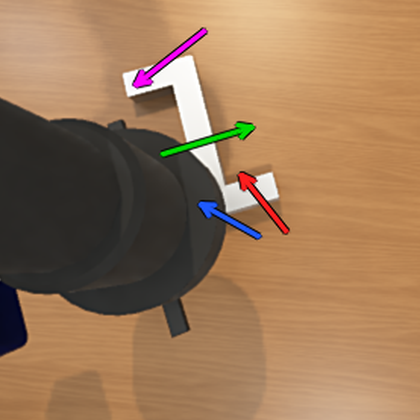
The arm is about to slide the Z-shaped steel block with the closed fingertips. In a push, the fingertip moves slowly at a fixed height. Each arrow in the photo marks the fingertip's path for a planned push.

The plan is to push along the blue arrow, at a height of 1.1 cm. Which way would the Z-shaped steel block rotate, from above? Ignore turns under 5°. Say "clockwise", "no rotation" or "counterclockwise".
clockwise
